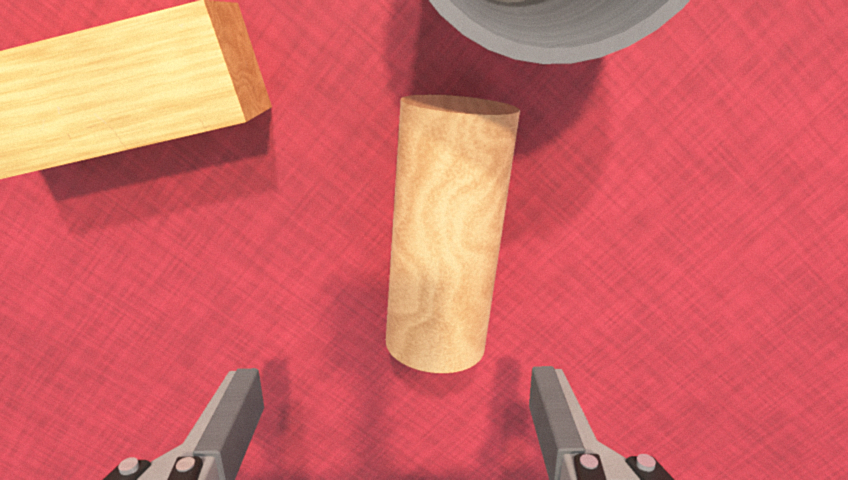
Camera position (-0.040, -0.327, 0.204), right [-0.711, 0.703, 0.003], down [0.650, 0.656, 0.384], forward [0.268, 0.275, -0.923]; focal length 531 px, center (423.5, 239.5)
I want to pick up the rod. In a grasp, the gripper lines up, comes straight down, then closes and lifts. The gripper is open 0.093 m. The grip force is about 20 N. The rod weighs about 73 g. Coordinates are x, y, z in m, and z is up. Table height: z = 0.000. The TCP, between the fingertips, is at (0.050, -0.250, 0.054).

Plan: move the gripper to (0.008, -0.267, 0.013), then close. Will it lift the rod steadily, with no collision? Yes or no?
Yes

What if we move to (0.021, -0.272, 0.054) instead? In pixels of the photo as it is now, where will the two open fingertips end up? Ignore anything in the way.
(266, 296) and (555, 294)

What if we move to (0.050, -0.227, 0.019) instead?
(327, 365) and (549, 364)

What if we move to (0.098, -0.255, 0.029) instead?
(195, 408) and (421, 406)

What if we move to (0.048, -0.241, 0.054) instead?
(284, 400) and (549, 398)

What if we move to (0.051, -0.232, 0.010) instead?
(320, 348) and (535, 347)

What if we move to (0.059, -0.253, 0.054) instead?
(237, 396) and (503, 394)

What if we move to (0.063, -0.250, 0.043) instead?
(248, 389) and (498, 387)
